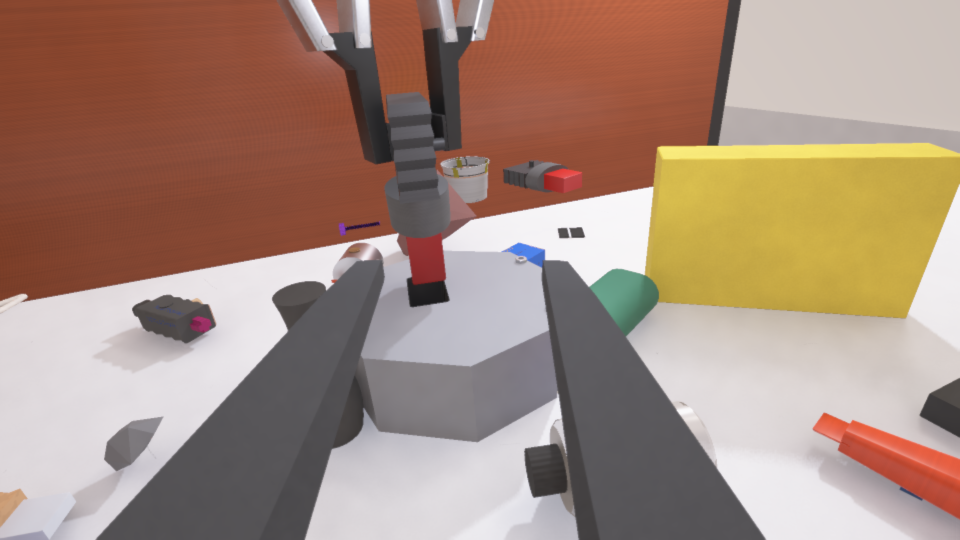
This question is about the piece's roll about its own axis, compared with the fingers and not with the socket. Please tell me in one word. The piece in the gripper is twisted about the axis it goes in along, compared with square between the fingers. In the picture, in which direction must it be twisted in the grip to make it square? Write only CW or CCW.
CCW
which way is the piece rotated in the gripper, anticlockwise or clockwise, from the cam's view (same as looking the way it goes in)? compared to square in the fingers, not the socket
clockwise
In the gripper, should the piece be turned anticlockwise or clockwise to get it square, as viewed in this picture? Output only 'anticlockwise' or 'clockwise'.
anticlockwise
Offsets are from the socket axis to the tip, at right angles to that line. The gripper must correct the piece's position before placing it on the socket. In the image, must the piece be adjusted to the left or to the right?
To the left
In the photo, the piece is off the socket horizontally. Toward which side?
The right side
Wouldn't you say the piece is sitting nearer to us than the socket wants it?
No
